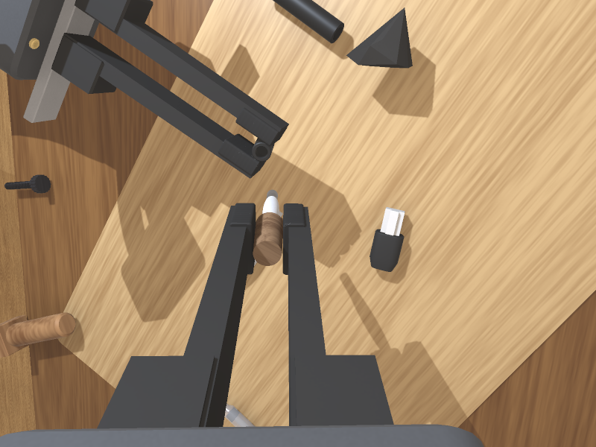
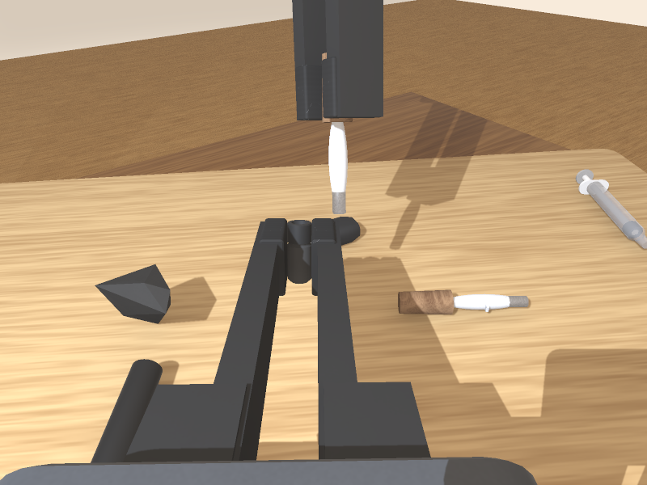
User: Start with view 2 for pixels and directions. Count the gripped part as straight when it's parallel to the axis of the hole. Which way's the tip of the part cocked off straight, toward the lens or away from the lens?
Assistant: Toward

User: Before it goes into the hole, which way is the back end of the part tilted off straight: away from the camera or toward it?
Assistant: The back end is tilted 2° away from the camera.

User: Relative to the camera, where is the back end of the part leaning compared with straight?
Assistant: Away from the camera

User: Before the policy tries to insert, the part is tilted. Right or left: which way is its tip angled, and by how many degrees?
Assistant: Right, 2 degrees

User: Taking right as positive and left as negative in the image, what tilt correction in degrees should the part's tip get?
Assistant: -2°

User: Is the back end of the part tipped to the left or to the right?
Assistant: left

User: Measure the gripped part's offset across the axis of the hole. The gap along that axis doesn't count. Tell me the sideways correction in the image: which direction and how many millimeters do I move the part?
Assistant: Left, 16.0 mm

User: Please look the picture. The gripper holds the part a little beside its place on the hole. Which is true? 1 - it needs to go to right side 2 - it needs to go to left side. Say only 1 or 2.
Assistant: 2

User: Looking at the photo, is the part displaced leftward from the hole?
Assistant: No

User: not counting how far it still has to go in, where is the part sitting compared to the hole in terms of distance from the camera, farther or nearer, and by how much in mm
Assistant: farther, 16.3 mm

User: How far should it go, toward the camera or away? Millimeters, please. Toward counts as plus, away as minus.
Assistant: +16.3 mm
